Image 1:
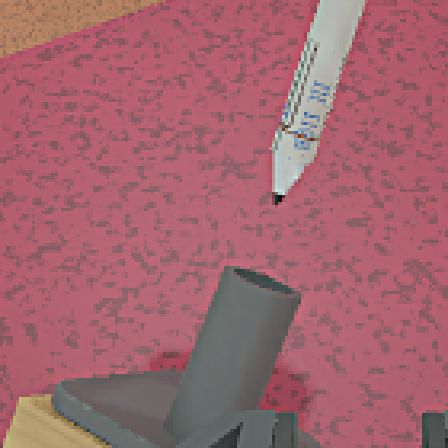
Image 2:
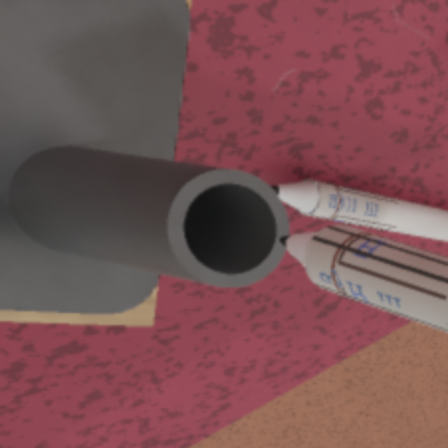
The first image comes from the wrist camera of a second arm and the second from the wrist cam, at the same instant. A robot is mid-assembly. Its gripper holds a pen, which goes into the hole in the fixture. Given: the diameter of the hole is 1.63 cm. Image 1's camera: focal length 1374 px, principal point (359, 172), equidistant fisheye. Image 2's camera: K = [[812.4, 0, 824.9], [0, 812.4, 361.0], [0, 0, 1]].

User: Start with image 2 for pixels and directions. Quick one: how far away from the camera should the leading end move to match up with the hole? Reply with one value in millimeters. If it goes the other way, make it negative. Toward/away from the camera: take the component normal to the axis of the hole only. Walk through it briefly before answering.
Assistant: Image 2: leading end at (282, 239), hole at (232, 229)
Image 1: leading end at (275, 204), hole at (263, 281)
Let g be the gap along the axis, d the offset away from image 2's camera, and s the offset downward in image 2
s ≈ 0.2 mm
In image 2 it looks 6.8 mm out along the axis: 0.56 g + 0.83 d = 6.8
In image 1 it looks 19.2 mm out along the axis: 0.98 g - 0.08 d - 0.16 s = 19.2
Solving: g = 19.2 mm, d = -4.8 mm
Answer: 4.8
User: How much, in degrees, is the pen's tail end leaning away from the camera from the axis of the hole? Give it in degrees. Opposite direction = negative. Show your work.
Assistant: If it were straight, the pen would be seen about 36° from end-on
It's seen about 36° from end-on
Its tail end leans 36 - 36 = 0°
Answer: 0
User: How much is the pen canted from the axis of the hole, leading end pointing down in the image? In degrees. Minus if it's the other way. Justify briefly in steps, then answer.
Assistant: Leading end at (282, 239)
30 mm back along its center line: (412, 282)
If it were straight, that would be at (419, 264)
The difference has a component of 19.1 px down in the image
At about 6.45 px/mm, that's 19.1 / 6.45 = 3.0 mm
Its tail end leans asin(3.0 / 30) = 6° that way, so its leading end points up in the image
Answer: -6
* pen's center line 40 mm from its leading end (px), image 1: (324, 55)
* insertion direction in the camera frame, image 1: [-0.37, 0.93, 0.08]
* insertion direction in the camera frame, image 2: [-0.93, -0.18, 0.33]
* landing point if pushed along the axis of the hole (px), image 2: (205, 225)
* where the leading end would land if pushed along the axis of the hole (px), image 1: (248, 274)
